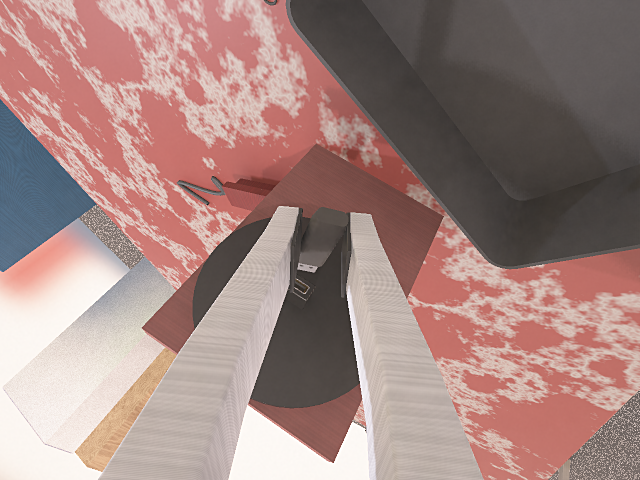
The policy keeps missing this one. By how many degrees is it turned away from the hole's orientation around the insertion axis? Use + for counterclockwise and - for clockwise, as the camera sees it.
25°
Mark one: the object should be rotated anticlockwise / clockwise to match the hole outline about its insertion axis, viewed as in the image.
clockwise
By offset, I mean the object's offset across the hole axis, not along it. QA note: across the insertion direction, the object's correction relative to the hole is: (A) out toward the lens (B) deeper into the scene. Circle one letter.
B
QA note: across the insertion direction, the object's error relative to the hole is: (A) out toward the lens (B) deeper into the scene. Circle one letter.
A
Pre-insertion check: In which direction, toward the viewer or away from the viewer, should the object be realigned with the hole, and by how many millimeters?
Away from the viewer, 1.1 mm
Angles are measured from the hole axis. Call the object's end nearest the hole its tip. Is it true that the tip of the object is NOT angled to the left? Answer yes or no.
no
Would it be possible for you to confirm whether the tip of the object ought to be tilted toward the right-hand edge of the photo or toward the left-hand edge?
It ought to be tilted toward the right-hand edge.
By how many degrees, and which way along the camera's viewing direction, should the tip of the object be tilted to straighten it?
2° toward the camera
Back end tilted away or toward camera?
toward
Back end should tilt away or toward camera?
away
